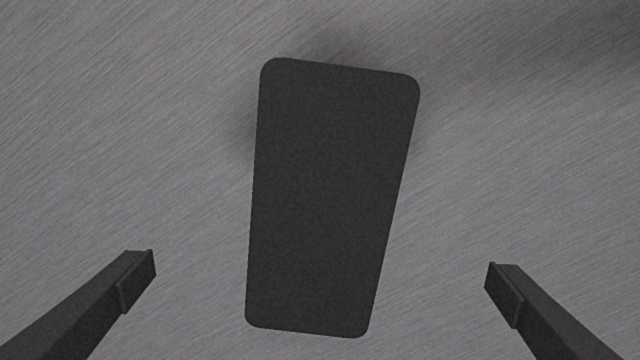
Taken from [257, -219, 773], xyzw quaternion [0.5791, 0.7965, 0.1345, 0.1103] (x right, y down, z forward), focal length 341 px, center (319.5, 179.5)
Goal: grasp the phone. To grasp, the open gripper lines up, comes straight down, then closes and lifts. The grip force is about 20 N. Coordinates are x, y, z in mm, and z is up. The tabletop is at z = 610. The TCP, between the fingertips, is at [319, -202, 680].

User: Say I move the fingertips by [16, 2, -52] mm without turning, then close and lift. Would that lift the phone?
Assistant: No.

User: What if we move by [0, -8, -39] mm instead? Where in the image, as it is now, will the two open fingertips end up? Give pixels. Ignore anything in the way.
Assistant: [180, 205] and [429, 214]

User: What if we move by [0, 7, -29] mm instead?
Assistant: [206, 226] and [470, 235]

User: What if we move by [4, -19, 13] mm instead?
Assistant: [64, 282] and [439, 296]
